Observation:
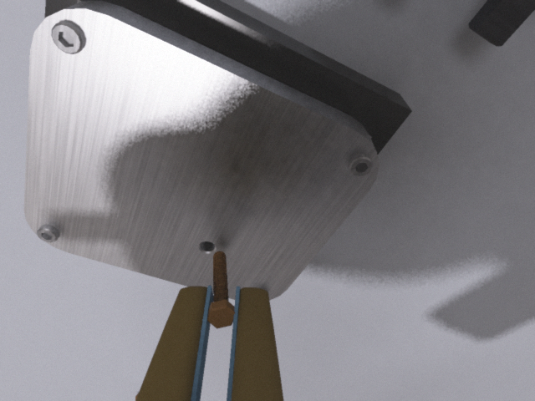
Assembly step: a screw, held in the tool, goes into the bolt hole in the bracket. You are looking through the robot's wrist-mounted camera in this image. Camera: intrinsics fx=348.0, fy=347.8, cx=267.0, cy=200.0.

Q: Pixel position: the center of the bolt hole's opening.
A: (207, 247)
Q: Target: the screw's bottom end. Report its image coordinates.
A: (219, 256)
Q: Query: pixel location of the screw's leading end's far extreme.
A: (218, 261)
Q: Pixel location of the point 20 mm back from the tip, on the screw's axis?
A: (221, 313)
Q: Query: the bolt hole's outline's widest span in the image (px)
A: 15 px
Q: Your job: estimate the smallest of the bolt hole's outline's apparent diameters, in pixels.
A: 10 px
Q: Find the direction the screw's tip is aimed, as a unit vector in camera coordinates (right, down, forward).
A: [-0.14, -0.38, 0.92]
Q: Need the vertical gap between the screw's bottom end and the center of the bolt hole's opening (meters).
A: 0.001 m
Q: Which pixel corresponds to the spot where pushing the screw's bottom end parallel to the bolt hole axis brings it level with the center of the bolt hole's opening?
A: (220, 251)
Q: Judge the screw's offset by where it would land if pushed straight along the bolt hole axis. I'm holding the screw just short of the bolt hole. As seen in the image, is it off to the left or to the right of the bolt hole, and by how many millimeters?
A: To the right, 3 mm
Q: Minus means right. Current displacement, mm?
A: -3 mm
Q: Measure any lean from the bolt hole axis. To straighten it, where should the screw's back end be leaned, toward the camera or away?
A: It should be leaned away from the camera.
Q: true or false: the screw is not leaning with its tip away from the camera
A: false
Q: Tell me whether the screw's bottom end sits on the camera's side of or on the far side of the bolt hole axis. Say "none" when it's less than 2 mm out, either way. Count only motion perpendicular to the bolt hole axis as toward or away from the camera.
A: none
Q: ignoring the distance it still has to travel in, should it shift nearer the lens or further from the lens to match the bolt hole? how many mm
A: nearer the lens, 1 mm
